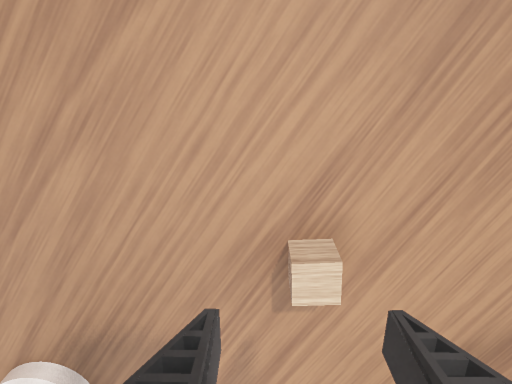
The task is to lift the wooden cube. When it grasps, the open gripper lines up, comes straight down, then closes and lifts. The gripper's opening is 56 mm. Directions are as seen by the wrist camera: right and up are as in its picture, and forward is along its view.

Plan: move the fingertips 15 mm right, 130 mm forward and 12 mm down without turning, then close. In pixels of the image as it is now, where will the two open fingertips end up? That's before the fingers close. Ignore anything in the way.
(259, 272) and (336, 273)

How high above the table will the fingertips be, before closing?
19 mm

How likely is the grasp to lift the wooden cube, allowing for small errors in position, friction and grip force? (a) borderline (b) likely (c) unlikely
a

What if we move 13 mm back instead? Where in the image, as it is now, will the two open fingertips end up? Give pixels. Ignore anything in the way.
(215, 348) and (402, 350)

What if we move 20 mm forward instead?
(225, 310) and (365, 311)

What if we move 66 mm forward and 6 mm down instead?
(233, 288) and (336, 289)

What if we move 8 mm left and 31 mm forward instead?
(209, 300) and (338, 301)
